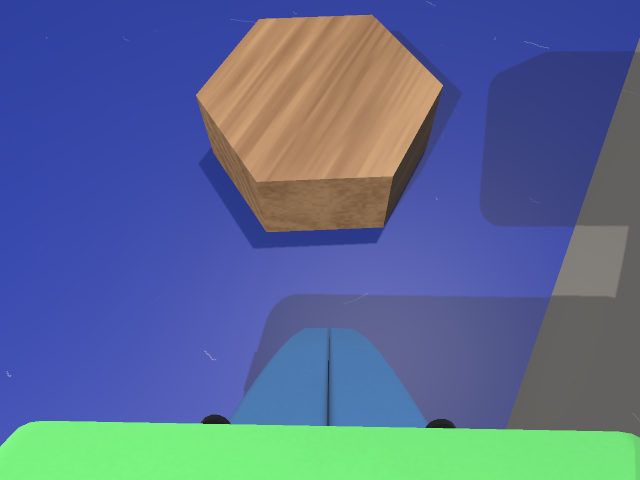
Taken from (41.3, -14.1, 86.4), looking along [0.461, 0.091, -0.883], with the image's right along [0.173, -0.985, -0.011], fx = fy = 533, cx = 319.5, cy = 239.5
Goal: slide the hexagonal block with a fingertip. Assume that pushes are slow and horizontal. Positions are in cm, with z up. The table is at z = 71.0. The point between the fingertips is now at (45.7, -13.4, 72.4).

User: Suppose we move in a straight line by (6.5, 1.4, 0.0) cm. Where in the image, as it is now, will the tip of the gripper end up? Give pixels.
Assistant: (318, 142)

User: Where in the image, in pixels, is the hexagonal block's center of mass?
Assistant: (320, 121)

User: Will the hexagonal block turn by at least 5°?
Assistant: No.
